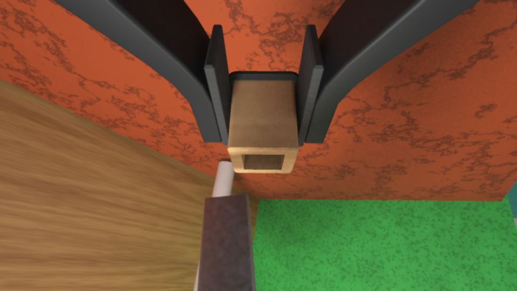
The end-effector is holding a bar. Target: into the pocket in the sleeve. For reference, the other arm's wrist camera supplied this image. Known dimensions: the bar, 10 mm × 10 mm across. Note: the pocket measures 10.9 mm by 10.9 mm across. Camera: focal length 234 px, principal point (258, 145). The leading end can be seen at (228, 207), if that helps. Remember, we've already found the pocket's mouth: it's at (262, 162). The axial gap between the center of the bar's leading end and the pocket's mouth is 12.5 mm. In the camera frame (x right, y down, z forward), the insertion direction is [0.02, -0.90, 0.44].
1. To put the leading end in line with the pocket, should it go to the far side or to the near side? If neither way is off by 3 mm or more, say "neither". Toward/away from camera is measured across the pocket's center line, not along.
neither

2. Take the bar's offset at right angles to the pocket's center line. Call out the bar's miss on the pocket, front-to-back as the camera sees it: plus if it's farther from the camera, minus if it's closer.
-1.6 mm

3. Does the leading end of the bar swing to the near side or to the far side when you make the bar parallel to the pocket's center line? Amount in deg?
Near side, 19°

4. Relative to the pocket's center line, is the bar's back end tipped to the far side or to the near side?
Near side

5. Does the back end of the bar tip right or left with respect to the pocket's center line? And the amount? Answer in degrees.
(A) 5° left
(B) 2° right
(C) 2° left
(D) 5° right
D

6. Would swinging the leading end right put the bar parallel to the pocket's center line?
Yes

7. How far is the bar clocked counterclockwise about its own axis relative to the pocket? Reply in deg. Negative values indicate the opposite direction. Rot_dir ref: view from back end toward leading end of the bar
0

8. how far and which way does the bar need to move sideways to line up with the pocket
8.3 mm right

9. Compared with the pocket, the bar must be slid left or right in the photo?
Right

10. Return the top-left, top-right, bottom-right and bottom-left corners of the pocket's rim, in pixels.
(241, 154), (284, 154), (281, 169), (244, 169)

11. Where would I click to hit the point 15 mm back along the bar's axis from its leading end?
(229, 276)

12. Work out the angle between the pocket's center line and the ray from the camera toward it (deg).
68°

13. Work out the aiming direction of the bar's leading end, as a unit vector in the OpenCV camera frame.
[-0.10, -0.70, 0.70]

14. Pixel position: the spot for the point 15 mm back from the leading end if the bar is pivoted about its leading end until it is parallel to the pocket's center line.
(223, 279)

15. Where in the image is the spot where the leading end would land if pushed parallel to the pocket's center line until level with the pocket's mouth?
(232, 159)
